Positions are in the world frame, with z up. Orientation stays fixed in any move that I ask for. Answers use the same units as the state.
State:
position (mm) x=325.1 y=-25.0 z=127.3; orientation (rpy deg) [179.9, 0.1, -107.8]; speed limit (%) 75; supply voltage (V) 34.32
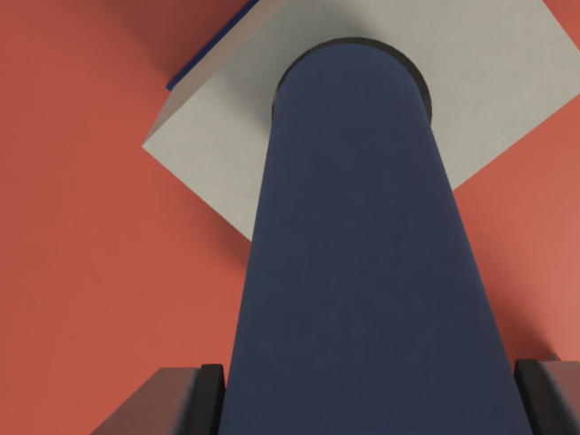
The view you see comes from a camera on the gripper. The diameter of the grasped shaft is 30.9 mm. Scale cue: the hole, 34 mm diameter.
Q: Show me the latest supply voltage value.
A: 34.32 V
